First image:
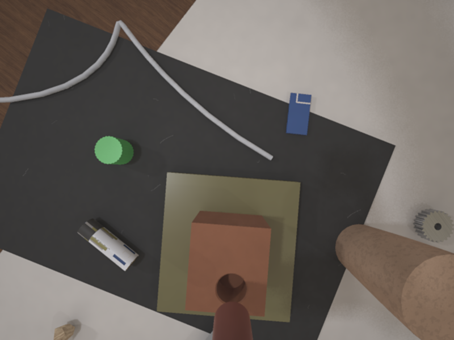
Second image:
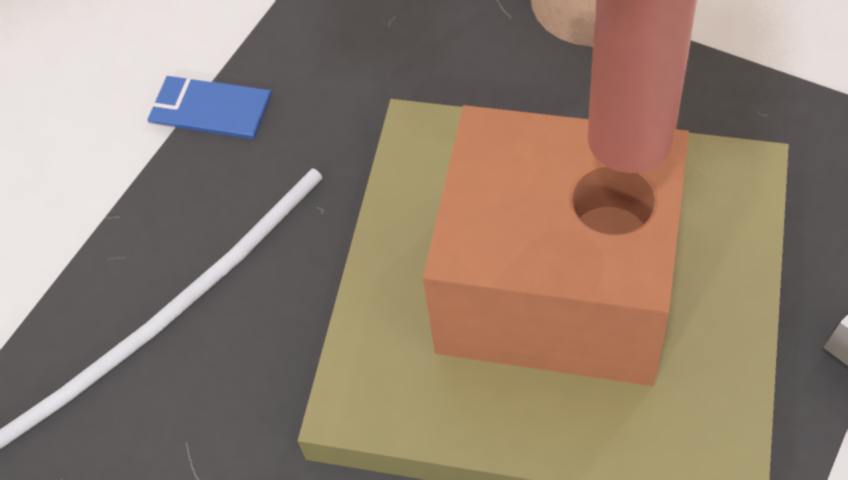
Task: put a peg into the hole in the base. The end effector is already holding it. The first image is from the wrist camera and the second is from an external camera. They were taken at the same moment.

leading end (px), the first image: (232, 319)
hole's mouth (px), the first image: (231, 289)
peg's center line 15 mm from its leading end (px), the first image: (232, 335)
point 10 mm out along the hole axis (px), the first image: (231, 296)
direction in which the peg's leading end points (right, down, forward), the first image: [0.01, 0.00, 1.00]
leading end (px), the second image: (630, 137)
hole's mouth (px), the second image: (613, 197)
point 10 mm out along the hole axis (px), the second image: (615, 180)
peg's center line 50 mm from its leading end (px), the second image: (643, 26)
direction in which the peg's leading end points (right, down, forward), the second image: [0.07, 0.52, 0.85]
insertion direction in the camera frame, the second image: [0.07, 0.52, 0.85]
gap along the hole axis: 33.3 mm
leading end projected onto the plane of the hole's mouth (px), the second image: (623, 198)
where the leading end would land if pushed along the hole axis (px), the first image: (231, 293)
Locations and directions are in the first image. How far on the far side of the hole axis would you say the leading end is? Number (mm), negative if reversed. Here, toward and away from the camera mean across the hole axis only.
3.2
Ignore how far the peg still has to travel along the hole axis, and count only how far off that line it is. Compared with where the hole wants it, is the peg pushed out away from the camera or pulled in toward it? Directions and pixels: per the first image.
Pushed out
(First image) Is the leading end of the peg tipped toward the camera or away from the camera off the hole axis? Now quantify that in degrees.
0 degrees
